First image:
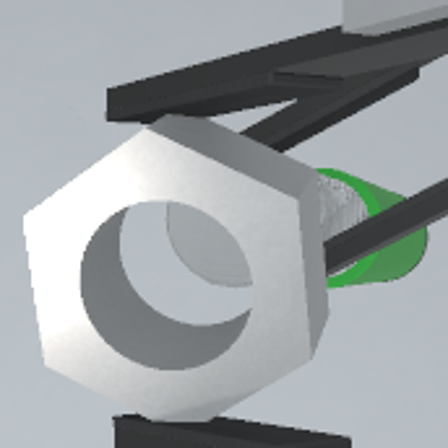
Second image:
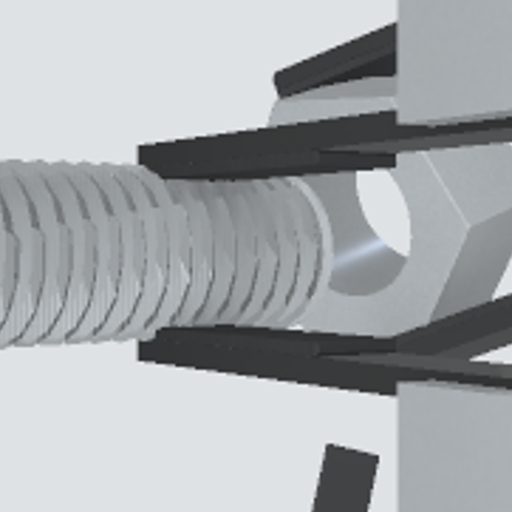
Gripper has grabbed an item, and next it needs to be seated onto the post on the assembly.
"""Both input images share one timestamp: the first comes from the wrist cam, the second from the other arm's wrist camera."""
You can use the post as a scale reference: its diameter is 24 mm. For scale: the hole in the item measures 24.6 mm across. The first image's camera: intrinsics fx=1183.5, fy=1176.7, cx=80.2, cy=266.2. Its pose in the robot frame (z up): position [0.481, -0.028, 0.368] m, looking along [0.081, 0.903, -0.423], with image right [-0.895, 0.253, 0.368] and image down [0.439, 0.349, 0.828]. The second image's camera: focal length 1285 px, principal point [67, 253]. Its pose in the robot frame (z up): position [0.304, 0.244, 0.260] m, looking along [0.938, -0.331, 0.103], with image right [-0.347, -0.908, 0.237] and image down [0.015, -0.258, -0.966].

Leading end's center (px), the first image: [196, 249]
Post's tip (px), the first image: [230, 216]
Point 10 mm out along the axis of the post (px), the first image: [214, 214]
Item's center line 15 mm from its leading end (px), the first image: [173, 276]
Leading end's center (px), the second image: [343, 221]
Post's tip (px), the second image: [277, 250]
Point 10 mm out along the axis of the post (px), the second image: [325, 250]
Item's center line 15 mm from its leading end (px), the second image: [398, 198]
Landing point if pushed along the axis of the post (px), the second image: [261, 220]
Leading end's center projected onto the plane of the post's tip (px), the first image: [226, 250]
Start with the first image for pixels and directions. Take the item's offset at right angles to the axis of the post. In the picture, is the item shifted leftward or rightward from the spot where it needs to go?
It's shifted leftward.
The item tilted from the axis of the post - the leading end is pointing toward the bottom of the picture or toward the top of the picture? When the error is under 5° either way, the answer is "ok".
Up
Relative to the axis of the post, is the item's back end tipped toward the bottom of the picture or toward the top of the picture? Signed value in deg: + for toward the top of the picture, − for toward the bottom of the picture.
-15.3
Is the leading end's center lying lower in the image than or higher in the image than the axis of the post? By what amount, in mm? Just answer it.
5.5 mm lower
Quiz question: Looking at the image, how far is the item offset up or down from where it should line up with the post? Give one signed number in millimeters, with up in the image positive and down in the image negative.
-5.5 mm
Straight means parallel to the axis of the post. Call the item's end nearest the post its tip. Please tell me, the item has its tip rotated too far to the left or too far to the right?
Too far to the left.
